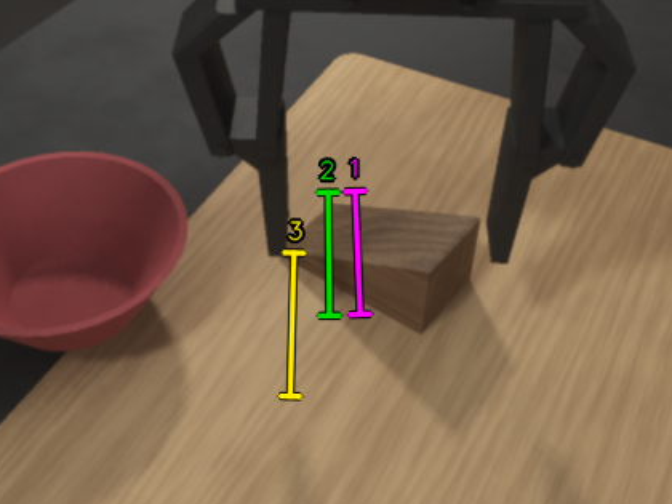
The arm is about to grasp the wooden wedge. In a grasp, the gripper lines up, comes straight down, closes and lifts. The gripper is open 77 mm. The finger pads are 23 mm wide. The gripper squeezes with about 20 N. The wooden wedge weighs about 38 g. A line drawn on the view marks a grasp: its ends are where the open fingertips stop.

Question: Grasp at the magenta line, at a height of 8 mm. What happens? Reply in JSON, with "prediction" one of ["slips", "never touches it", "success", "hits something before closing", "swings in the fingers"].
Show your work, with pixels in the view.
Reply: Open fingertips: (355, 191) and (360, 314)
Way in: clear.
The fingers overlap it by 22 mm from their tips.
They meet a corner or a slope.
That's too steep for friction to hold.
Answer: {"prediction": "slips"}
